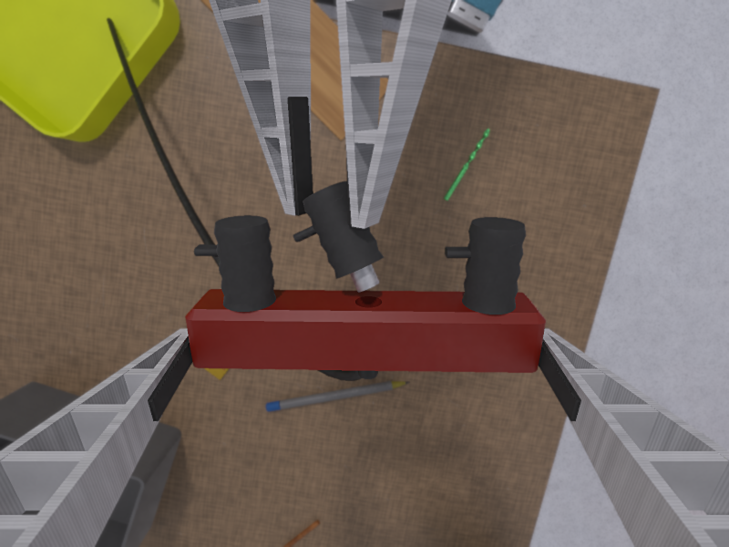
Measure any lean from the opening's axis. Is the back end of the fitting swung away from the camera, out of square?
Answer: Yes
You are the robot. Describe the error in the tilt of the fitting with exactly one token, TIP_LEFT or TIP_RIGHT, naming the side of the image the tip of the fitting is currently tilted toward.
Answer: TIP_RIGHT
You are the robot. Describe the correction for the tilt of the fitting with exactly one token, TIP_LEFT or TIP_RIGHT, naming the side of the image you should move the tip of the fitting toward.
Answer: TIP_LEFT
